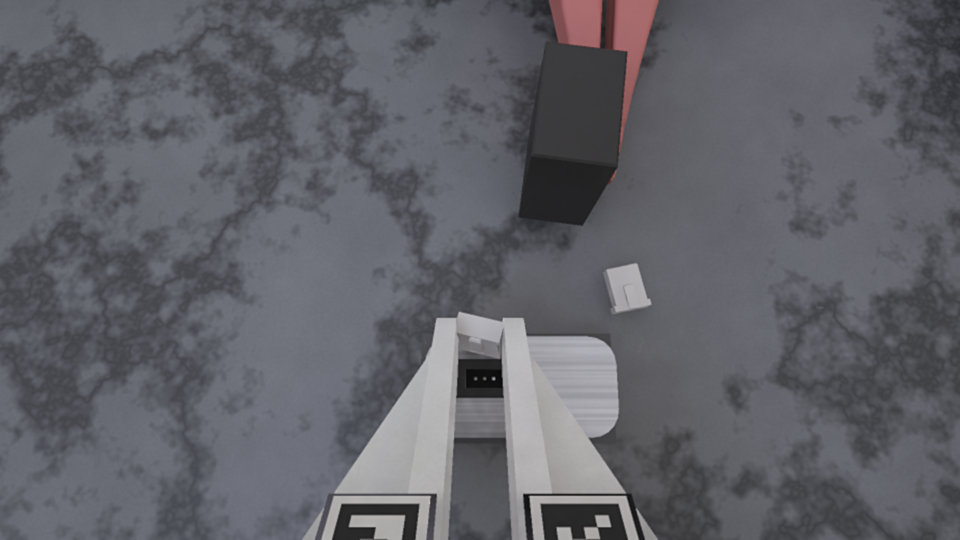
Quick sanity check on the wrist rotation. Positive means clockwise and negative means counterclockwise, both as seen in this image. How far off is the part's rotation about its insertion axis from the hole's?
15°
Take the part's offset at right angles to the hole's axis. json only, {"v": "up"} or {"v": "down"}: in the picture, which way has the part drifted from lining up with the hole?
{"v": "up"}
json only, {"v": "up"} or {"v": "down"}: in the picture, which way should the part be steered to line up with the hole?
{"v": "down"}
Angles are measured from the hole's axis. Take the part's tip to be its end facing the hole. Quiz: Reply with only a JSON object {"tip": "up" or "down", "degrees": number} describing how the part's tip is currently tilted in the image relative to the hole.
{"tip": "down", "degrees": 14}
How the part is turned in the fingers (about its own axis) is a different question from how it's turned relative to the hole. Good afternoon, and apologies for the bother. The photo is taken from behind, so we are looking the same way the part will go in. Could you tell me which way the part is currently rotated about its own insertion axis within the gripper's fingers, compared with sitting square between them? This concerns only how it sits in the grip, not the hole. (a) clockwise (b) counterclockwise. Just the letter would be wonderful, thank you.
a
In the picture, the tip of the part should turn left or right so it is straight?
left
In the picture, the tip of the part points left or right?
right
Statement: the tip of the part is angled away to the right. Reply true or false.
true
